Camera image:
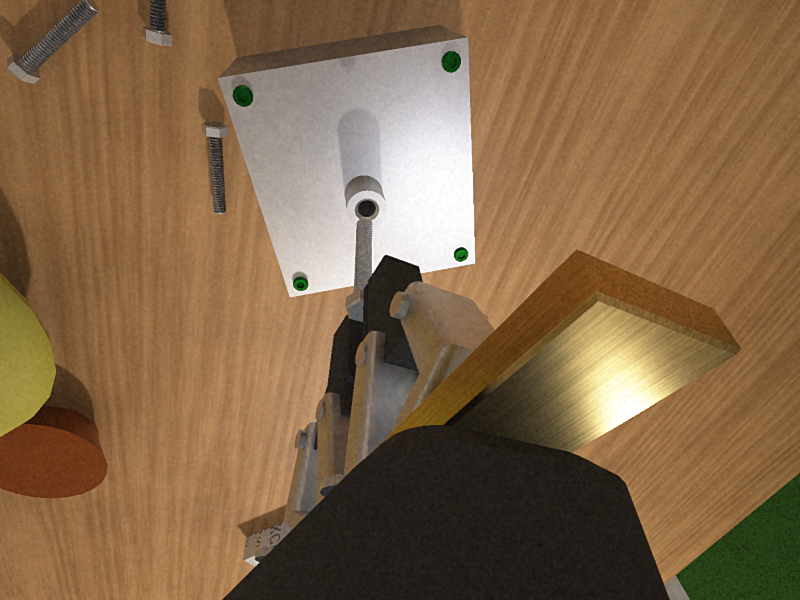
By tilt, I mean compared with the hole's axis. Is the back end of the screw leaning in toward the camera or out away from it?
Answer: away
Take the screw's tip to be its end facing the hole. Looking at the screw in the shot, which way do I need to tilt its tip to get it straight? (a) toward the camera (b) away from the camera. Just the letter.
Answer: b
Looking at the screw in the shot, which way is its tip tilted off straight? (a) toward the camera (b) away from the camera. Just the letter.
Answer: a
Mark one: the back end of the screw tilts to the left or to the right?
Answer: left
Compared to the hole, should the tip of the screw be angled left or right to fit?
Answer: Left.
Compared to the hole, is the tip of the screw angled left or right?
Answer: Right.
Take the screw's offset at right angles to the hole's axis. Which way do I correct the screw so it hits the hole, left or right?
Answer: right
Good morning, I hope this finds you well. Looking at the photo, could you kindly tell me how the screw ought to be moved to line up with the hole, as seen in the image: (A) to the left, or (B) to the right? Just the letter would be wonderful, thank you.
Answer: B
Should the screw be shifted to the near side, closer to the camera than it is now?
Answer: No
